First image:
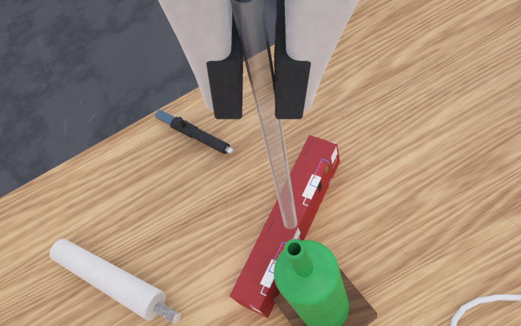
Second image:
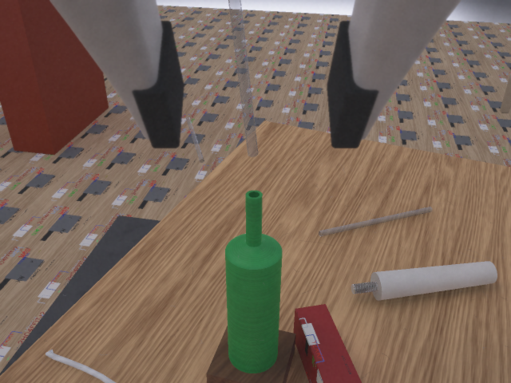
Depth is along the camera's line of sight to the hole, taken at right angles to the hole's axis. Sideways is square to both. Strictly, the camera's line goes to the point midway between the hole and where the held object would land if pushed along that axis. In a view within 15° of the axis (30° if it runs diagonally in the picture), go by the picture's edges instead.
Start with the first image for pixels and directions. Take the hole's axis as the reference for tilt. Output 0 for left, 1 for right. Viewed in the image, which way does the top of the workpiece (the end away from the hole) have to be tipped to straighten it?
0
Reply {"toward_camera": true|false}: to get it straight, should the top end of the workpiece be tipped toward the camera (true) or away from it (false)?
{"toward_camera": false}
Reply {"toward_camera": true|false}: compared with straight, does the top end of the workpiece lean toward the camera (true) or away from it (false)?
{"toward_camera": true}
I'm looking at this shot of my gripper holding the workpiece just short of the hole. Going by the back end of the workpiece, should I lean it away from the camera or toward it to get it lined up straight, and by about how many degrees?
Away from the camera, 5°
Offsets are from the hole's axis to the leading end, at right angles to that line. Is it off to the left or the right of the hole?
right
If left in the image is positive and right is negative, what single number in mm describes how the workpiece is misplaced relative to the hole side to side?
-3.2 mm
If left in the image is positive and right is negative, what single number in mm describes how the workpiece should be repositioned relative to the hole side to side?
+3.2 mm
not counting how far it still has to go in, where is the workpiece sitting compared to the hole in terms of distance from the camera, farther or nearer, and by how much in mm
farther, 1.1 mm
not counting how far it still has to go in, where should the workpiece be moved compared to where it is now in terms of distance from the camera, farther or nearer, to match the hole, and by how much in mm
nearer, 1.1 mm
